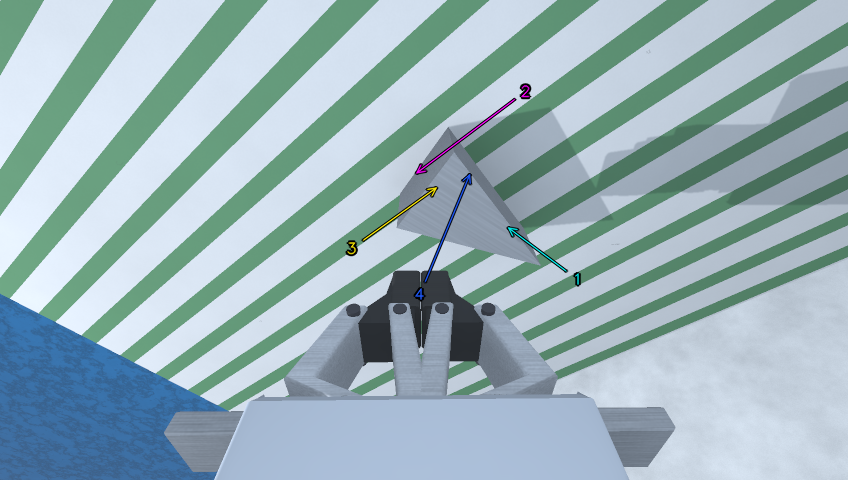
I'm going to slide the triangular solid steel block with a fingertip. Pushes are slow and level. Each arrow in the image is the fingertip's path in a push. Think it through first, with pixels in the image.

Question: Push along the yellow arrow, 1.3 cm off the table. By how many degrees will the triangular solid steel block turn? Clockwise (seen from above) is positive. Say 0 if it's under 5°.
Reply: Center of mass: (462, 201)
Path: (363, 240) to (436, 188)
Looking along the push, its line passes 1.2 cm left of the center of mass.
Pushing on the left turns it clockwise.
Answer: 45
